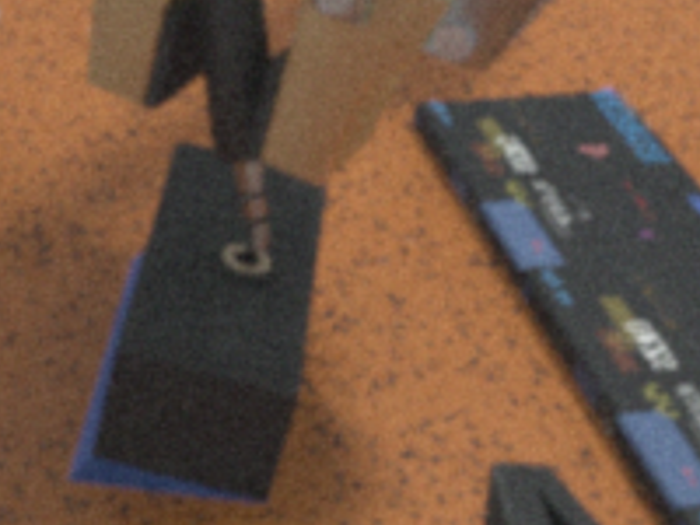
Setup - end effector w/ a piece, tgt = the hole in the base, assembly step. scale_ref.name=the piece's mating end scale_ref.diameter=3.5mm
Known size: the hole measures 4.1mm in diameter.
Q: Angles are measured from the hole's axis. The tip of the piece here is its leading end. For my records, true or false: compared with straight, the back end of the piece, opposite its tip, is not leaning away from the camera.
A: False
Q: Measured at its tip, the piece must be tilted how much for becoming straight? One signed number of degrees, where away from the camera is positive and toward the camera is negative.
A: +8°
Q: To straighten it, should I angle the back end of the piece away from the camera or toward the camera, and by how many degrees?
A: Toward the camera, 8 degrees
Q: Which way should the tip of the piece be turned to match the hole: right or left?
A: Left
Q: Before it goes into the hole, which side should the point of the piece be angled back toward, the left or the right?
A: It should be angled back toward the left.
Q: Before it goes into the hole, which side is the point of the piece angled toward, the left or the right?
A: It's angled toward the right.
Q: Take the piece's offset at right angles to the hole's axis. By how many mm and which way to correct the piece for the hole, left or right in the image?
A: 1.1 mm left
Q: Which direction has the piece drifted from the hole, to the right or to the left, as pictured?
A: It has drifted to the right.
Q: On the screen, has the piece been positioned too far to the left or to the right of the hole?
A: It has been positioned too far to the right.
